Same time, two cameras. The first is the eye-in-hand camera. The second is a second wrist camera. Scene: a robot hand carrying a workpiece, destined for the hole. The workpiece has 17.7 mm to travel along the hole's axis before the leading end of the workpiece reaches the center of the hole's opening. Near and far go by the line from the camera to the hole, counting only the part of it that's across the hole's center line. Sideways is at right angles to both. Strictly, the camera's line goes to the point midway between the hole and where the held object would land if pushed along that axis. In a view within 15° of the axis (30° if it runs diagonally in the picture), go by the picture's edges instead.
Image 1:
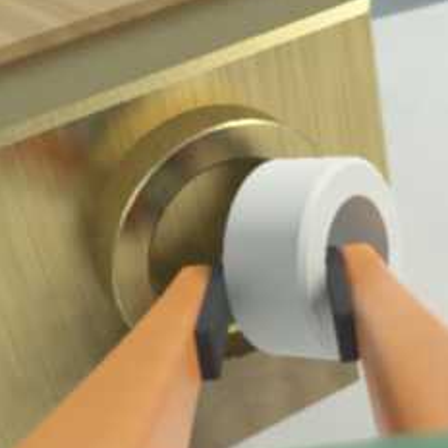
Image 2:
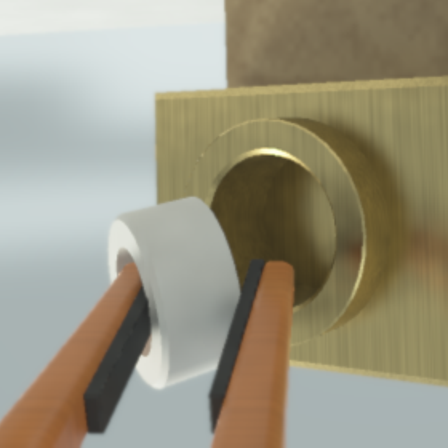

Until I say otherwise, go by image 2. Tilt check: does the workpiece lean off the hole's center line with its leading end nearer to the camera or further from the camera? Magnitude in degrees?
31° nearer
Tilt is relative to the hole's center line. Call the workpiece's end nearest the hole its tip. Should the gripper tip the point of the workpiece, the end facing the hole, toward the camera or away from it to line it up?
Away from it
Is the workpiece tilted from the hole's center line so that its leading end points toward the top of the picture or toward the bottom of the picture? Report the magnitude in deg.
1° up
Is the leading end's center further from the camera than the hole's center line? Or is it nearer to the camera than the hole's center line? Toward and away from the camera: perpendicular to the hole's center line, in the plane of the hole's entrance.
Further
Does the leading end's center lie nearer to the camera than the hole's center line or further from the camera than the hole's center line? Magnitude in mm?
1.9 mm further
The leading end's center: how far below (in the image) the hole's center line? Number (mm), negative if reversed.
+5.9
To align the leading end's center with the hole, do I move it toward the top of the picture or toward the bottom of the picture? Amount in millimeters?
5.9 mm up
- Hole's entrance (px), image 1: [236, 248]
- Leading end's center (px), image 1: [282, 257]
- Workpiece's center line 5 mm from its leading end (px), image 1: [309, 257]
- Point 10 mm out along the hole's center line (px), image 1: [263, 270]
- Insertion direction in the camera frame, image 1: [-0.50, -0.41, 0.76]
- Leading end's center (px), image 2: [208, 279]
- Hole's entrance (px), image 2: [266, 232]
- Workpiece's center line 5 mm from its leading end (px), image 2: [182, 286]
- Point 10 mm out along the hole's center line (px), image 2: [235, 239]
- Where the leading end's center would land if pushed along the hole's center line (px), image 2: [265, 262]
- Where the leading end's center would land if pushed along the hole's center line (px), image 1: [231, 217]
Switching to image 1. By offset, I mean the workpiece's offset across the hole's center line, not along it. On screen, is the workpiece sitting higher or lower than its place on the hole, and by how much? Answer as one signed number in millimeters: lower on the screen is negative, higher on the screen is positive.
+3.7 mm
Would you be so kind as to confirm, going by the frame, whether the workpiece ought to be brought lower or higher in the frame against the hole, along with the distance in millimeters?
Lower, 3.7 mm
